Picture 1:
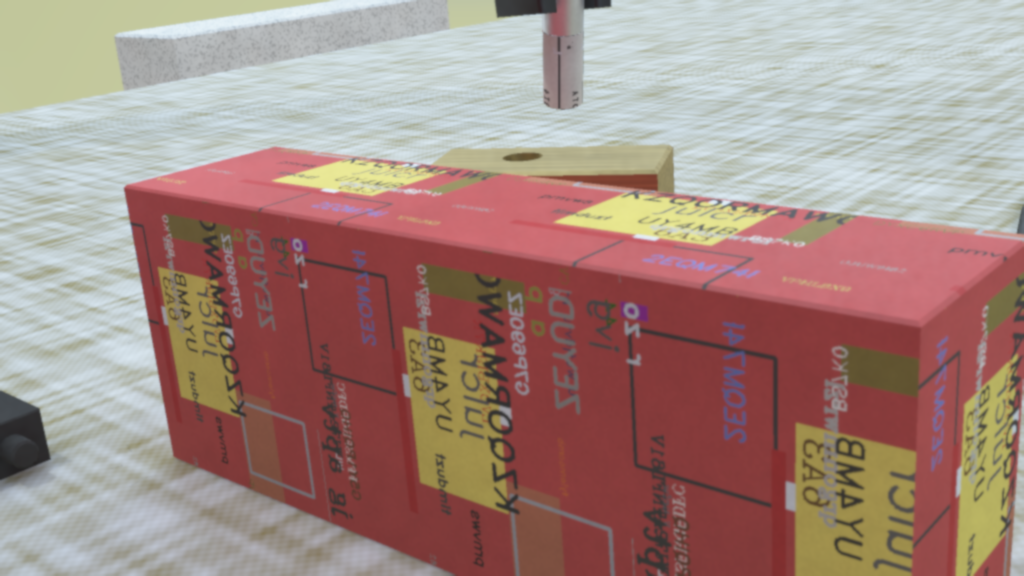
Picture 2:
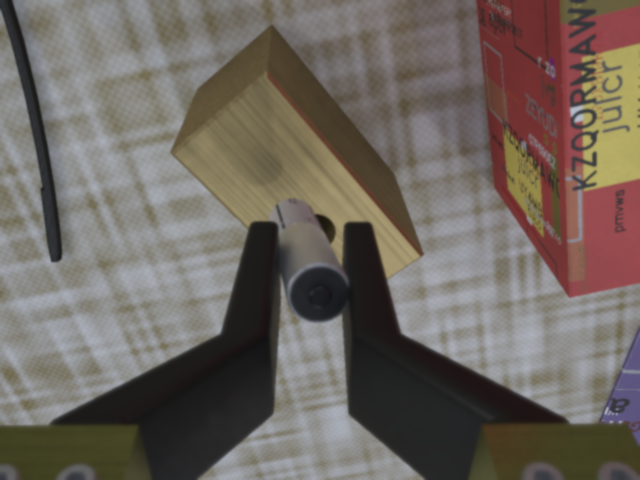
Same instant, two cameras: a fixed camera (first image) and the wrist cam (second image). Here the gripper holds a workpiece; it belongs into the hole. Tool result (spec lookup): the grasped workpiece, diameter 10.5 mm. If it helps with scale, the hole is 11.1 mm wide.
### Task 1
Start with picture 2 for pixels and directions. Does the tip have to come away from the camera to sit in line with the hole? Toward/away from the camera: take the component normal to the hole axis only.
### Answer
yes

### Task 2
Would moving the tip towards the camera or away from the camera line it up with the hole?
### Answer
away

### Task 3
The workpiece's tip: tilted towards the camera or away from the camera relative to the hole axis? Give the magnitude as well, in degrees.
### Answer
away, 12°

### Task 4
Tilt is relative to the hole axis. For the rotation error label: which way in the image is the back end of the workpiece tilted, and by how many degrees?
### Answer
Right, 6°

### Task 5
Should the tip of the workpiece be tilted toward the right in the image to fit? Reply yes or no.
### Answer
yes
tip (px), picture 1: (563, 102)
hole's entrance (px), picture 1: (522, 156)
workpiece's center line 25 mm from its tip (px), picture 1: (562, 9)
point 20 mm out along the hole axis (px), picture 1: (517, 82)
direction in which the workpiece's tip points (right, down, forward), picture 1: [0.02, 0.85, 0.53]
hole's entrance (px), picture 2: (314, 232)
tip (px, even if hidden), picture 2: (291, 220)
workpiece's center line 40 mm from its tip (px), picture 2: (316, 285)
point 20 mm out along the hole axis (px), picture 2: (318, 275)
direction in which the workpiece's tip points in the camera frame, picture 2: [-0.14, -0.30, 0.94]
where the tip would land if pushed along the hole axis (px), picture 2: (291, 191)
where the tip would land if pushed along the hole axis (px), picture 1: (566, 158)
